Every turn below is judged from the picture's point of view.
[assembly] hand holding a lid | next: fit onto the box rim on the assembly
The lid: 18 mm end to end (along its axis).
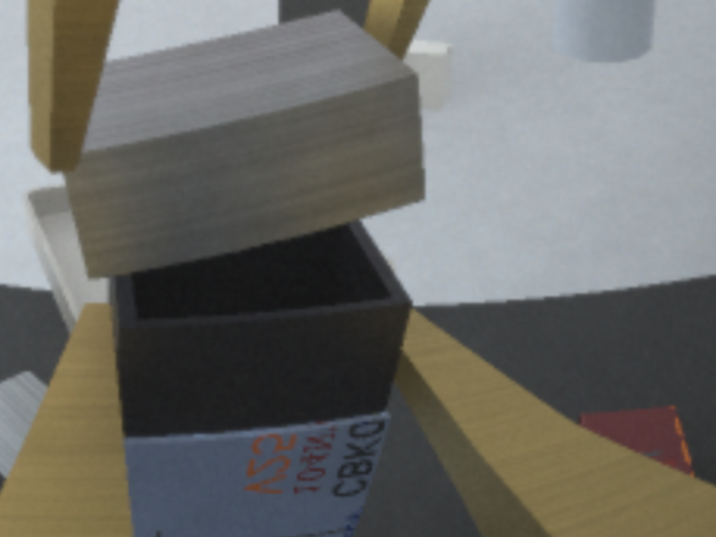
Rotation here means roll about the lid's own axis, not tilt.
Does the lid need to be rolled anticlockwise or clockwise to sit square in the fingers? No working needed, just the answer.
Anticlockwise
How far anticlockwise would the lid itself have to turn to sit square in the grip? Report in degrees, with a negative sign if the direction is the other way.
33
